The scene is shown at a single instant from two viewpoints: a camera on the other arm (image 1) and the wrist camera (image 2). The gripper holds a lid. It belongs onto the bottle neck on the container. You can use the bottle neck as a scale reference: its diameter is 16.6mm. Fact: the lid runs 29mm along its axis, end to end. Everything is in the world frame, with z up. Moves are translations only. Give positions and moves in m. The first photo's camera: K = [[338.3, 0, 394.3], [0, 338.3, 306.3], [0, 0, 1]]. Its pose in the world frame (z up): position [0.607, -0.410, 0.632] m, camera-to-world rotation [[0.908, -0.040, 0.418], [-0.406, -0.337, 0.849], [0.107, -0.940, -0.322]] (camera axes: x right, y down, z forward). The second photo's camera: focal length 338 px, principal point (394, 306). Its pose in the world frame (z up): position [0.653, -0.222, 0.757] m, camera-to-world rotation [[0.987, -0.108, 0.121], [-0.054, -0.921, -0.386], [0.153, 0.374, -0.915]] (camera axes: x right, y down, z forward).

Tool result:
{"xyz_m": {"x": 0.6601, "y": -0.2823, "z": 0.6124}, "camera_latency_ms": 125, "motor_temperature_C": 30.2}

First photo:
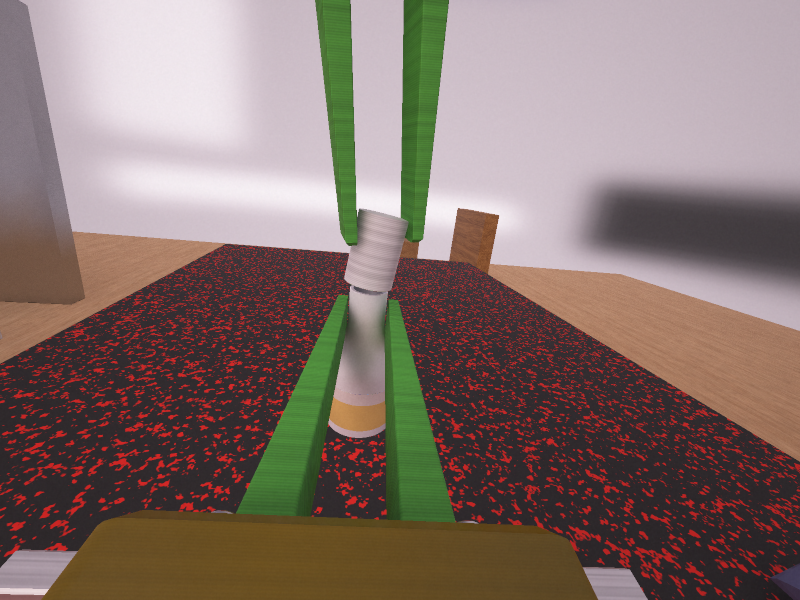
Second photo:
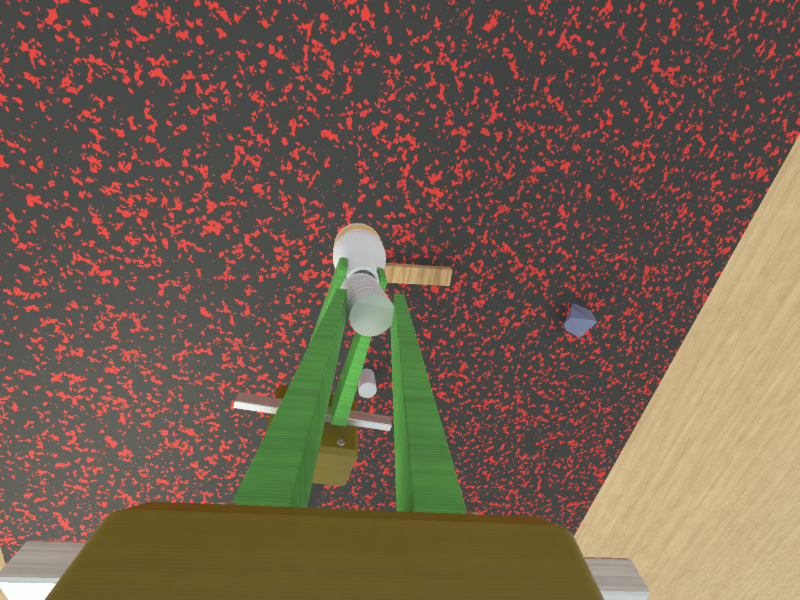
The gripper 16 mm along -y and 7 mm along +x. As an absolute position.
{"x": 0.6671, "y": -0.2983, "z": 0.6124}
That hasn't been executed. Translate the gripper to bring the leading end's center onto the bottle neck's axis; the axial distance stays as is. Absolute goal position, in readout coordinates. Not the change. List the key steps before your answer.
Now at {"x": 0.6601, "y": -0.2823, "z": 0.6124}
Move by {"x": 0.0021, "y": 0.0036, "z": 0.0002}
x: 0.6601 + 0.0021 = 0.6622
y: -0.2823 + 0.0036 = -0.2787
z: 0.6124 + 0.0002 = 0.6126
Answer: {"x": 0.6622, "y": -0.2787, "z": 0.6126}
